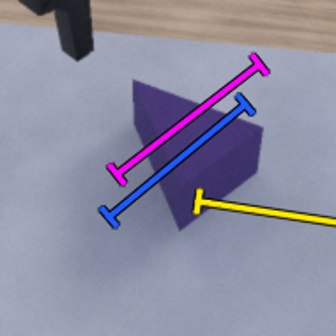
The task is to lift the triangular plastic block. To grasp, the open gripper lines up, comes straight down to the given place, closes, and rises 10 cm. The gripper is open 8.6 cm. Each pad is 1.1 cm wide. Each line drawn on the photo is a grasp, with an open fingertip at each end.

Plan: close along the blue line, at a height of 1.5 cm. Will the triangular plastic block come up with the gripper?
Yes.
